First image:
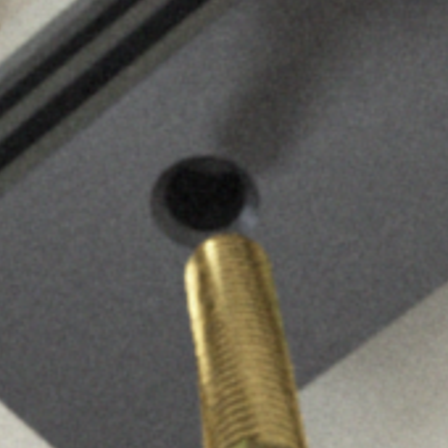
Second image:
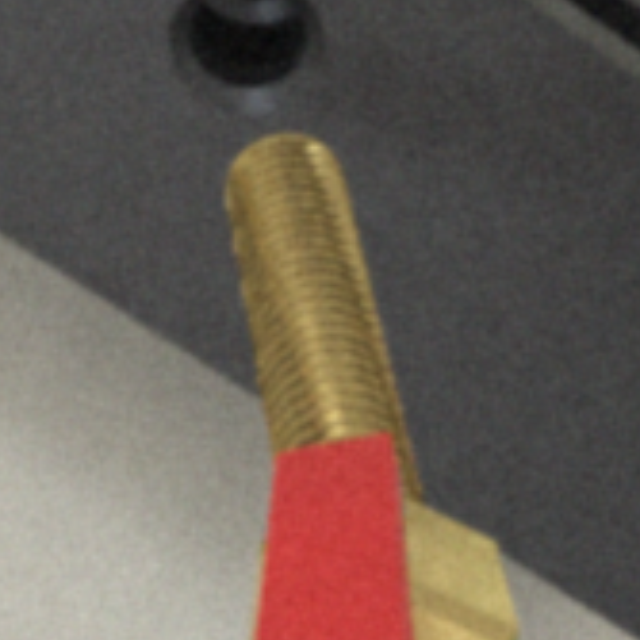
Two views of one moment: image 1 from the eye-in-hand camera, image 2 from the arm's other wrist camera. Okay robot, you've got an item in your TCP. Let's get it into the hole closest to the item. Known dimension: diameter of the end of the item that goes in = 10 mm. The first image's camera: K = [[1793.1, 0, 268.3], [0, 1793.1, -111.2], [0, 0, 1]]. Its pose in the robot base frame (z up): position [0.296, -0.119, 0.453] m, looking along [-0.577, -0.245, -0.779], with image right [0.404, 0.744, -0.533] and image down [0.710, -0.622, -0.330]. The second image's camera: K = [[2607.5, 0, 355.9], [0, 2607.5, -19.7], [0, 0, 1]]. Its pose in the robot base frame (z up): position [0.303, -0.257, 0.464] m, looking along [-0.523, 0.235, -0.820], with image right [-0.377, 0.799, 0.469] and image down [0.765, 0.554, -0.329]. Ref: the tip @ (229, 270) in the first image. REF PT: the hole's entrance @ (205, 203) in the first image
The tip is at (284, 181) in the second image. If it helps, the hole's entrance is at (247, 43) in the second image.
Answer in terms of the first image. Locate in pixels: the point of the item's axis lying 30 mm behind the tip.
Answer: (249, 401)
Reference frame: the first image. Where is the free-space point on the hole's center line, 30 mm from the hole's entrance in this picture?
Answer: (194, 343)
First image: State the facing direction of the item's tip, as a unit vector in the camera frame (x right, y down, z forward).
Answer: [-0.09, -0.23, 0.97]
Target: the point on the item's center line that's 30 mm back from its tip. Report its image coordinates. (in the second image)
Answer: (329, 398)
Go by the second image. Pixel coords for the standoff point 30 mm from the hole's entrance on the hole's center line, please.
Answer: (228, 205)
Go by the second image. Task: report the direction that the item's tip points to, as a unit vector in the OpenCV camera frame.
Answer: [-0.13, -0.46, 0.88]
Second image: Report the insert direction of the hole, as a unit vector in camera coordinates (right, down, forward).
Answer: [0.01, -0.40, 0.91]
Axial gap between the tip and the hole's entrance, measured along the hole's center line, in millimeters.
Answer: 21 mm
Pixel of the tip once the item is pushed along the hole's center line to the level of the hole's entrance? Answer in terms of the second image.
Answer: (292, 73)
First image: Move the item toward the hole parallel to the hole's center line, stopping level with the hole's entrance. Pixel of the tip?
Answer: (233, 180)
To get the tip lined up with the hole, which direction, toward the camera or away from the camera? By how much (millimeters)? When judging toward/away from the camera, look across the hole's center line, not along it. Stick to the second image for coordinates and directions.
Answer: toward, 2 mm
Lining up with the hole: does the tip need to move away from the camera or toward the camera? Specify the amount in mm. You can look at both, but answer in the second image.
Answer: toward, 2 mm
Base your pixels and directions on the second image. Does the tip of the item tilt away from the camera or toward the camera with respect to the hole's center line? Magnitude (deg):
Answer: toward, 3°
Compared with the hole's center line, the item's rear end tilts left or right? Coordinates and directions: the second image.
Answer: right
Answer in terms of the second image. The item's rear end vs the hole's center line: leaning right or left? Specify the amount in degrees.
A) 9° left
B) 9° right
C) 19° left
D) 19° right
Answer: B
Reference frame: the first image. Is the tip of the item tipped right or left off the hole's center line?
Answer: left
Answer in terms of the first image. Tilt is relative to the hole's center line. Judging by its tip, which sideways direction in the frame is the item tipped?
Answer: Left
